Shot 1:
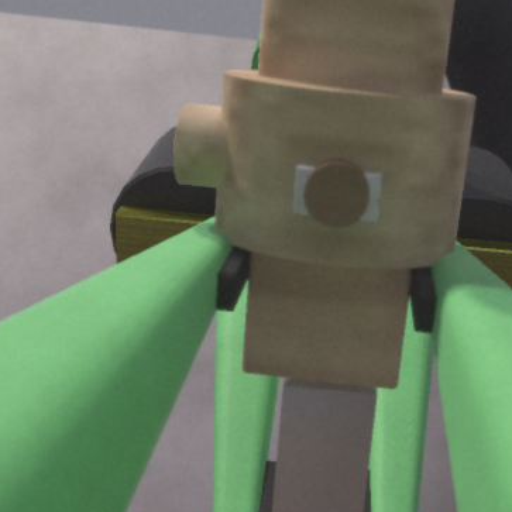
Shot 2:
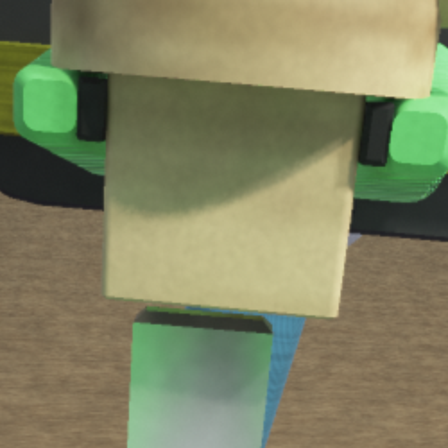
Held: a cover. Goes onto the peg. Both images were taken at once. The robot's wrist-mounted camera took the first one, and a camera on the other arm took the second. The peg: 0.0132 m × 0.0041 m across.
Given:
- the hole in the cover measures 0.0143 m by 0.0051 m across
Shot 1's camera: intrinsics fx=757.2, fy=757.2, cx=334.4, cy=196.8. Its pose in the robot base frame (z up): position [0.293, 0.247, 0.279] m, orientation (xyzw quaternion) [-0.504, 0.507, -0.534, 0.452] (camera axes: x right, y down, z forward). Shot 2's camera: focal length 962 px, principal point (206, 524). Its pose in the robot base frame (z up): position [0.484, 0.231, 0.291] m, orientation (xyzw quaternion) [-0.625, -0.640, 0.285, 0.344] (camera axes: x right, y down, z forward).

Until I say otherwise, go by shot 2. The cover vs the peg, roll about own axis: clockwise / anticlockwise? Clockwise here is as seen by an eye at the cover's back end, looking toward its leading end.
Clockwise
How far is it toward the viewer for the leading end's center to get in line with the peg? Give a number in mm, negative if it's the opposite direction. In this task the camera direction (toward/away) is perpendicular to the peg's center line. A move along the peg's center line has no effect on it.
-1
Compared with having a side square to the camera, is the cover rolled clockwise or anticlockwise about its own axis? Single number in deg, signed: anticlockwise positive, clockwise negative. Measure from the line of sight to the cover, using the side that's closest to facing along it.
-2.5
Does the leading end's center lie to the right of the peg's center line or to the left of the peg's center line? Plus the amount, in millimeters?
1 mm right
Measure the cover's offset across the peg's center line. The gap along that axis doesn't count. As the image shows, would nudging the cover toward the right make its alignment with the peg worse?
Yes
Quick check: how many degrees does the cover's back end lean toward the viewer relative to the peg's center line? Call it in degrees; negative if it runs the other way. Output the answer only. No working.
0.0
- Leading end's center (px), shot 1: (321, 362)
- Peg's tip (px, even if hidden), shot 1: (331, 376)
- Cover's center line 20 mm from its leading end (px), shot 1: (335, 227)
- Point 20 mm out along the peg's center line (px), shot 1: (345, 242)
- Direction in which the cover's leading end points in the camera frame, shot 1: [-0.10, 0.97, 0.24]
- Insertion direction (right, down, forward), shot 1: [-0.10, 0.97, 0.24]
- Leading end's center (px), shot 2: (221, 297)
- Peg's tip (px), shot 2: (204, 313)
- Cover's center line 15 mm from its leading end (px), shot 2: (236, 125)
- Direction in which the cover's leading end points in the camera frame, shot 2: [-0.08, 0.91, 0.41]
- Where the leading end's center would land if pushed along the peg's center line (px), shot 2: (220, 315)
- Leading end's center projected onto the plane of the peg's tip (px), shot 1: (320, 373)
